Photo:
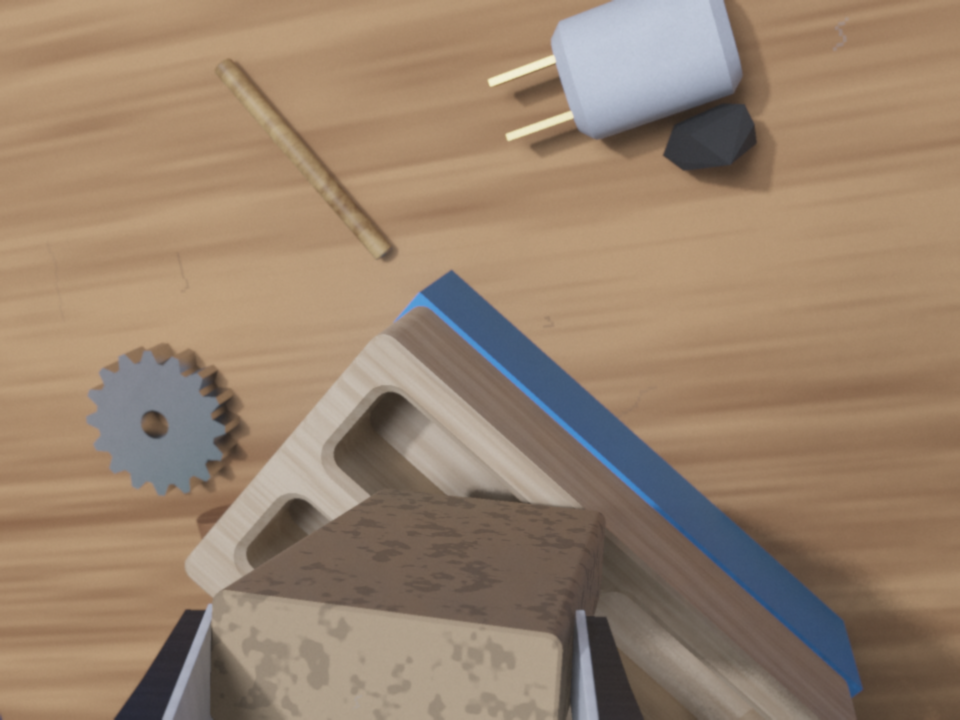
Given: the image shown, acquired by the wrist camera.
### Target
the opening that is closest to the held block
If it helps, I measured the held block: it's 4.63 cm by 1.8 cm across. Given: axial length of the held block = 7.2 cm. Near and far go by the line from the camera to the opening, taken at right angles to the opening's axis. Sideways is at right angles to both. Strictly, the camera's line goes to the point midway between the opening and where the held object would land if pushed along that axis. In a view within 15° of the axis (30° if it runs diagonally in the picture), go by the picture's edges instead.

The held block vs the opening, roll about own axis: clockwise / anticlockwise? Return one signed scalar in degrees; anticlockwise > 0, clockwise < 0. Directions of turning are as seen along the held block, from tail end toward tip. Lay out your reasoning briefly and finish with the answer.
Across its tip, its midline runs from (377, 530) to (600, 556)
Matched to the opening, that would run from (405, 464) to (569, 625)
So it's rolled about 39° anticlockwise
Answer: 39

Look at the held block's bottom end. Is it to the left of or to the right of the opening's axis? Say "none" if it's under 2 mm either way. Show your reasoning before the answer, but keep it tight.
Tip at (486, 543), opening at (445, 505)
Gap along the axis ≈ 6.1 mm
Pushed straight in, it lands at (492, 530)
Its miss has a component of 53.3 px to the right
Scale that way ≈ 4.88 px/mm
Offset = 53.3 / 4.88 = 10.9 mm
Answer: right

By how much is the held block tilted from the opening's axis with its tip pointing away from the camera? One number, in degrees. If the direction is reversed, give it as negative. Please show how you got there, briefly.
If it were straight, the held block would be seen about 28° from end-on
It's seen about 18° from end-on
Its tail end leans 28 - 18 = 10° nearer to the camera, so its tip points further from the camera
Answer: 10

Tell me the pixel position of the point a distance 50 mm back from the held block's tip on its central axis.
(420, 625)

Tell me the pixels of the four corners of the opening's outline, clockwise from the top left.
(386, 386), (572, 552), (502, 619), (322, 459)

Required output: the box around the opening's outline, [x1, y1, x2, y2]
[322, 386, 572, 619]

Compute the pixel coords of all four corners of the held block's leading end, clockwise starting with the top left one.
(380, 489), (603, 513), (597, 599), (375, 571)

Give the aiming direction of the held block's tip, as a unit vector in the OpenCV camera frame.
[0.20, -0.06, 0.98]

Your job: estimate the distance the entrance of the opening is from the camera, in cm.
20.2 cm

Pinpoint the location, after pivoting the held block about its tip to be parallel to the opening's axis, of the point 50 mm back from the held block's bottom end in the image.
(418, 688)

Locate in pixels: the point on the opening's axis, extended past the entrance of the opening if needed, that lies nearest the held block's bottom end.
(438, 517)

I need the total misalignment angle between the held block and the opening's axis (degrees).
12 degrees
